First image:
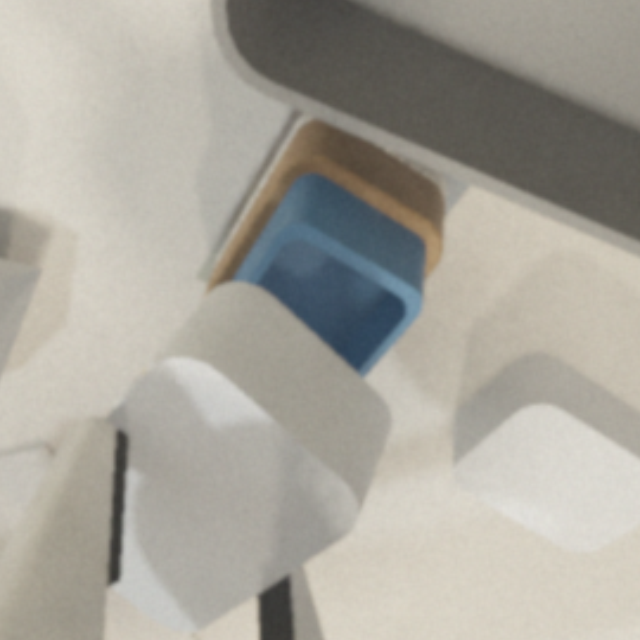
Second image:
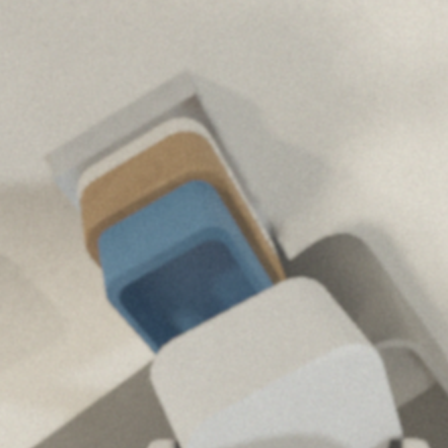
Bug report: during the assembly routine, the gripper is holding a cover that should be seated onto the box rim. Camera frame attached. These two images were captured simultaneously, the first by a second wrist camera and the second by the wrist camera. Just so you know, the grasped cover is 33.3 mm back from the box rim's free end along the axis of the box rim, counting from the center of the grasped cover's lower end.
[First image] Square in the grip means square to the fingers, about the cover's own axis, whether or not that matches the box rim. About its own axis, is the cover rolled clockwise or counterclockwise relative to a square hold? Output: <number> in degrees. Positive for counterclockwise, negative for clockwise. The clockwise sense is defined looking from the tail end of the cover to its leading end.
18
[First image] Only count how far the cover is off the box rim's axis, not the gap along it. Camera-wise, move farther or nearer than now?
Farther
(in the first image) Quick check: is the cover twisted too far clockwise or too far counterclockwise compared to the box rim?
clockwise
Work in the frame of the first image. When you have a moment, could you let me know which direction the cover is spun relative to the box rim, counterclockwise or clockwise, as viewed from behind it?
Clockwise
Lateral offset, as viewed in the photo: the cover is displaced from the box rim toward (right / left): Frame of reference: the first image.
Left
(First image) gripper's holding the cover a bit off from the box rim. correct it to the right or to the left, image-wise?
to the right
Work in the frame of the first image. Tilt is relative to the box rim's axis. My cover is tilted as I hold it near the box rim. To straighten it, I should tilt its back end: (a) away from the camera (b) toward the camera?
a
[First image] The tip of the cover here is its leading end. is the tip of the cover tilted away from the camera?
yes
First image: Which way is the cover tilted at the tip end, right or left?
Right
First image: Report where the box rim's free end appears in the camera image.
(297, 344)
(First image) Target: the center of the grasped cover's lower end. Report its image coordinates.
(229, 433)
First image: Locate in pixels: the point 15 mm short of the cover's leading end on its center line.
(198, 484)
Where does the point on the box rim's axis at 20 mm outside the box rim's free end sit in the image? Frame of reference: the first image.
(282, 406)
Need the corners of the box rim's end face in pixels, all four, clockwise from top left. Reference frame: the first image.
(290, 213), (433, 299), (303, 448), (181, 382)
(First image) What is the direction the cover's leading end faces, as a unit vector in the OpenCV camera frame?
[0.35, -0.64, 0.68]
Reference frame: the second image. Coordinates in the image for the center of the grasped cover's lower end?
(271, 404)
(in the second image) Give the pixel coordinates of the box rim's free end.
(210, 325)
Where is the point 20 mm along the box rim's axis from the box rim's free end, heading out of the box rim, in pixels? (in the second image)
(225, 380)
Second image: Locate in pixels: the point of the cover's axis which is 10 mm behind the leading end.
(289, 433)
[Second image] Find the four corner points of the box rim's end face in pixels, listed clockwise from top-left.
(96, 288), (220, 218), (306, 356), (203, 410)
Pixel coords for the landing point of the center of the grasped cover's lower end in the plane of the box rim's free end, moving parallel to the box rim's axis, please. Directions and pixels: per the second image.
(241, 308)
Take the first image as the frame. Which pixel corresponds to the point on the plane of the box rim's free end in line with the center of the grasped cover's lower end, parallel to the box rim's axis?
(261, 324)
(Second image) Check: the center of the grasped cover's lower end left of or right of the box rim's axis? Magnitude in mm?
8.2 mm right
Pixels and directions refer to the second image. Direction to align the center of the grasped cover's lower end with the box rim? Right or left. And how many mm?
8.2 mm left
